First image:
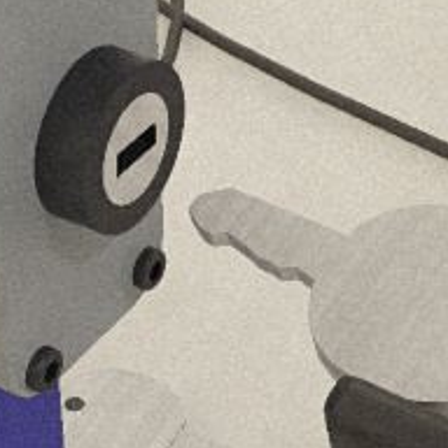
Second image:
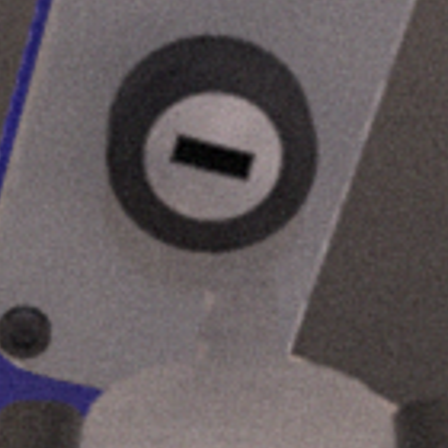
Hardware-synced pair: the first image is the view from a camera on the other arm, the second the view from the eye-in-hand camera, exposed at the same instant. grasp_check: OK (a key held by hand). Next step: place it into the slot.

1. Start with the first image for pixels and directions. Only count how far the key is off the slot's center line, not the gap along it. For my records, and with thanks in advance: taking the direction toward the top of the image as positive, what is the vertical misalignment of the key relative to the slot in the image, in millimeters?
-4.3 mm
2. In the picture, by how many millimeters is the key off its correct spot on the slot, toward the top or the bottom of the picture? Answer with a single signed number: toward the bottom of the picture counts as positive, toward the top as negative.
+4.3 mm
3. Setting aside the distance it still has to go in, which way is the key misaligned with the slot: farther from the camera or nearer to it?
Farther
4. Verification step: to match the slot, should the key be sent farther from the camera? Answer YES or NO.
NO
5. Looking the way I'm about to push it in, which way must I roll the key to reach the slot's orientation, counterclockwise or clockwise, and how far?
Clockwise, 17°.
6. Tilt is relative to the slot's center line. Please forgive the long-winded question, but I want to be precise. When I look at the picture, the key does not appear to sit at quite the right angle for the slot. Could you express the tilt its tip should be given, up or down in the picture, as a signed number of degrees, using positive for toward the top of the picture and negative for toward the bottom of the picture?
-3°
